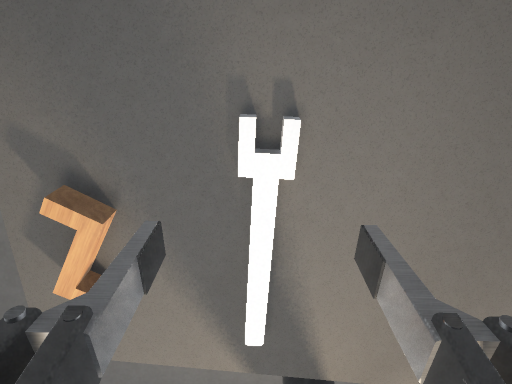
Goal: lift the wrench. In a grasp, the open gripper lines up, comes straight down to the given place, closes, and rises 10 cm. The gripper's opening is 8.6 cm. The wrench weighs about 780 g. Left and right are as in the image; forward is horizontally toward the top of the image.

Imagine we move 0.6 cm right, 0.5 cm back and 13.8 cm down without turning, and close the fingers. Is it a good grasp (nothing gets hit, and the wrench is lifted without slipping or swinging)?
No
